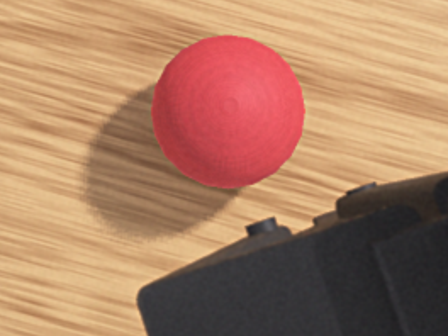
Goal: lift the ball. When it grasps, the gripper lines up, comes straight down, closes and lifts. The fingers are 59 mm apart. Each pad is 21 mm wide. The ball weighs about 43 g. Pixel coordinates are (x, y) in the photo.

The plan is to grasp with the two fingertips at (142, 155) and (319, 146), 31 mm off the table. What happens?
It's held firmly, and lifts cleanly.
